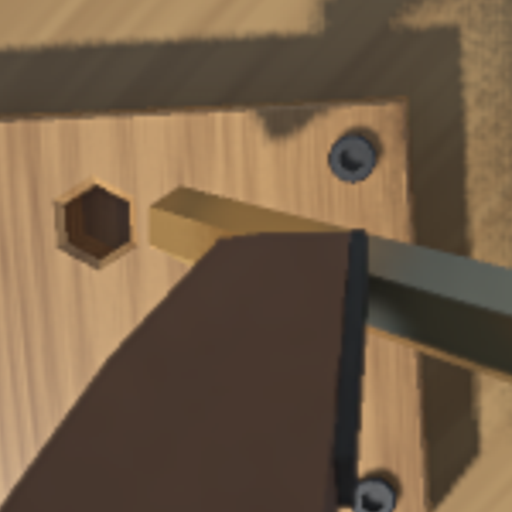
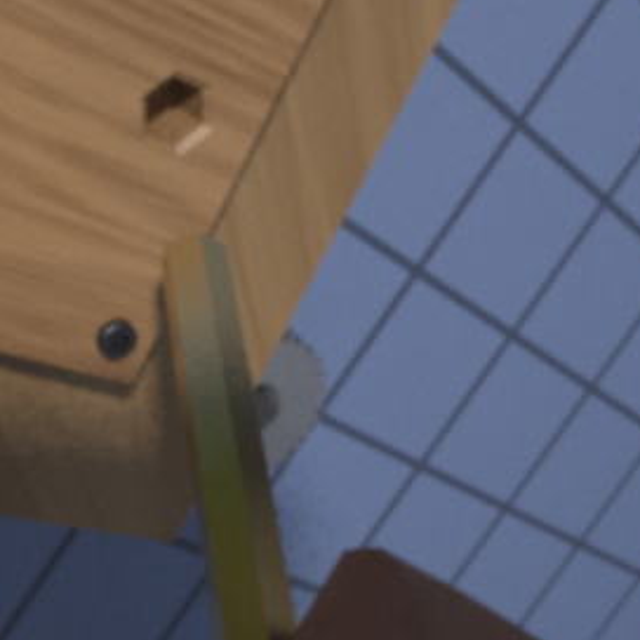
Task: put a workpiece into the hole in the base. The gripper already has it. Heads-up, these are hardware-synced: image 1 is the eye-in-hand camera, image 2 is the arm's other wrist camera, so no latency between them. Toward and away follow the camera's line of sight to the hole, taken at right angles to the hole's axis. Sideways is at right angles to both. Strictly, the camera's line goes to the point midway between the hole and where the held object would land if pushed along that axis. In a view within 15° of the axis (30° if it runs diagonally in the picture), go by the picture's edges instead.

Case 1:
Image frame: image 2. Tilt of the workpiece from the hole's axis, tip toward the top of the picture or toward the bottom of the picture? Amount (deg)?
up, 30.3 deg
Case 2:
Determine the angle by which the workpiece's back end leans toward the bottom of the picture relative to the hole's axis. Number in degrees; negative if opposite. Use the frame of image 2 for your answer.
30.3
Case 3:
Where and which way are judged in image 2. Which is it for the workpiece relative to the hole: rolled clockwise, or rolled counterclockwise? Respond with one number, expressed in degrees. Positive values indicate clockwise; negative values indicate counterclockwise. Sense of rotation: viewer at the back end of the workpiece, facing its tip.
2.9
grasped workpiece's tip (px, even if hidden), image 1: [178, 223]
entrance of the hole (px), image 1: [95, 223]
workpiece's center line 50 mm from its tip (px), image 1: [458, 310]
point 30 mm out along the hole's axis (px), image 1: [12, 266]
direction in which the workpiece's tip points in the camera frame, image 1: [-0.52, 0.00, 0.86]
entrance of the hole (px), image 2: [178, 114]
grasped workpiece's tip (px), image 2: [192, 251]
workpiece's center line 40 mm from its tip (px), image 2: [255, 628]
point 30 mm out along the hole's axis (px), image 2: [322, 214]
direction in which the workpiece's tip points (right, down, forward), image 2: [-0.17, -0.79, 0.58]
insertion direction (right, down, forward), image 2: [-0.50, -0.41, 0.77]
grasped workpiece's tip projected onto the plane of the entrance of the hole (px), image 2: [142, 207]
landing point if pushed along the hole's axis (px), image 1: [201, 207]
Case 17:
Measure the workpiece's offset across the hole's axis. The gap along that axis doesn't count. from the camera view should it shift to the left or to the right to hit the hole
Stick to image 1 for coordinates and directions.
to the left
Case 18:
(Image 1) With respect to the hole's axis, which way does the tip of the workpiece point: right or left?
left
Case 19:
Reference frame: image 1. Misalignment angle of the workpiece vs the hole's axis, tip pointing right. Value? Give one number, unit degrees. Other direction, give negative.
-30.9
